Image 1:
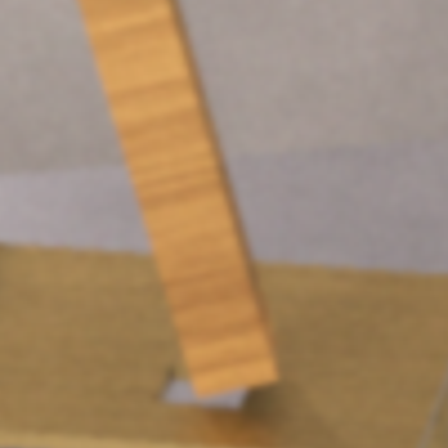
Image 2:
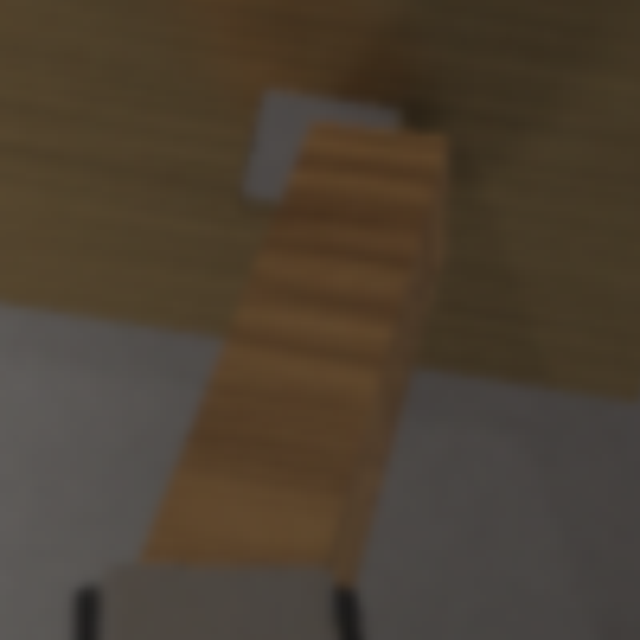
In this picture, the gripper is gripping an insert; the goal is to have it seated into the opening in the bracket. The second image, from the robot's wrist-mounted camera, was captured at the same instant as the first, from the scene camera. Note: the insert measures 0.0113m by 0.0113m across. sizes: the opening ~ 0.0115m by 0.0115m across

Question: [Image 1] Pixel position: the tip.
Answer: (238, 371)
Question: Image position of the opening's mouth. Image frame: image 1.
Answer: (205, 385)
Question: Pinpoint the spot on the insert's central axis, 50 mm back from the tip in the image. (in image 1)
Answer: (140, 38)
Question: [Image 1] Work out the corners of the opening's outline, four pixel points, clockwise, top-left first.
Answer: (173, 364), (254, 370), (237, 406), (155, 399)
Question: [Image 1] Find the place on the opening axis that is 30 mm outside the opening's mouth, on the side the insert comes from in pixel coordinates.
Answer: (201, 183)
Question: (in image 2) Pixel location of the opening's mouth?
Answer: (319, 162)
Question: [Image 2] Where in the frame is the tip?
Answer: (377, 188)
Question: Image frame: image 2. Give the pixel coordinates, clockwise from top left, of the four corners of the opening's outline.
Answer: (265, 91), (402, 113), (373, 231), (238, 209)
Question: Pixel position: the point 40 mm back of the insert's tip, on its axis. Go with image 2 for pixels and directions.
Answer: (279, 489)
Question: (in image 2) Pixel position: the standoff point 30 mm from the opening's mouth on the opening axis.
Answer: (345, 381)
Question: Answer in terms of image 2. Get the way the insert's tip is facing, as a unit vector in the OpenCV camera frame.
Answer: [0.27, -0.36, 0.90]
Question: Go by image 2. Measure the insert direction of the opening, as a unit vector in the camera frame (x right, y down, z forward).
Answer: [0.02, -0.38, 0.93]
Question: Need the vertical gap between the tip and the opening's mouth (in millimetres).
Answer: 2 mm
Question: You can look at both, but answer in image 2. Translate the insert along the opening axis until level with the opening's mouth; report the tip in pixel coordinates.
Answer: (375, 172)
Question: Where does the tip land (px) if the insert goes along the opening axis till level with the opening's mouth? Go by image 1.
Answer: (238, 388)
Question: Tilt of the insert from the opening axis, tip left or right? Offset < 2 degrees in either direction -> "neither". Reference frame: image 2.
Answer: right
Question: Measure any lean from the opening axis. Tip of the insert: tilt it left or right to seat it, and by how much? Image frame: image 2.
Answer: Left by 14°
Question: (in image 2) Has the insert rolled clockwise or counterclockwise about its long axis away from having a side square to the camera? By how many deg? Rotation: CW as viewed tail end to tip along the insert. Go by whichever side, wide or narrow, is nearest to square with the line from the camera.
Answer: counterclockwise, 14 degrees
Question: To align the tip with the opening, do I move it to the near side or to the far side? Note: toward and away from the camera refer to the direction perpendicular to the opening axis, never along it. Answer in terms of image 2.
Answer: near side
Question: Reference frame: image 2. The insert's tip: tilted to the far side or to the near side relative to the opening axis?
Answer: far side
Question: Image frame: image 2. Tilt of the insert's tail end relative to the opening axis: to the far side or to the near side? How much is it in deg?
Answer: near side, 3 degrees
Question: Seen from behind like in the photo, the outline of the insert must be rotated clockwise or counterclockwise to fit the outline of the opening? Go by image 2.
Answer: clockwise
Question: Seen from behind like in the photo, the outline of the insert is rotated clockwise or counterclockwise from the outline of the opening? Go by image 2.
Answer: counterclockwise
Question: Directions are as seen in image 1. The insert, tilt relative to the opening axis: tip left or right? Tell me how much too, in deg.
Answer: right, 14 degrees
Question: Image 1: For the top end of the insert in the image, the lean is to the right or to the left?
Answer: left
